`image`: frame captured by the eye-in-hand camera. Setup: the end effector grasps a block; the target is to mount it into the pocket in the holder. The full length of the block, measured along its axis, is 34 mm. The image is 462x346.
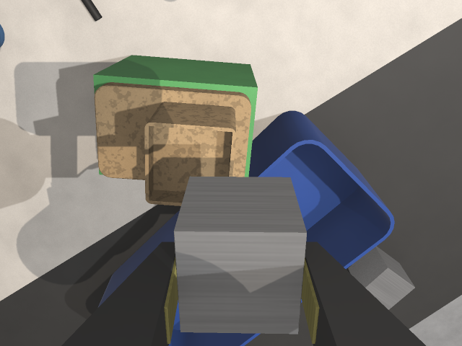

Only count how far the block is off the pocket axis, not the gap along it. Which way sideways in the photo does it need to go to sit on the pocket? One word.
left
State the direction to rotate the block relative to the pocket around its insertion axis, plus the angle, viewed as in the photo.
clockwise, 4°
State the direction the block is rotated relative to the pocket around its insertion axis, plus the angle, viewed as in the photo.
counterclockwise, 4°
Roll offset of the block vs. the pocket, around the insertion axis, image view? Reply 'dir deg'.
ccw 4
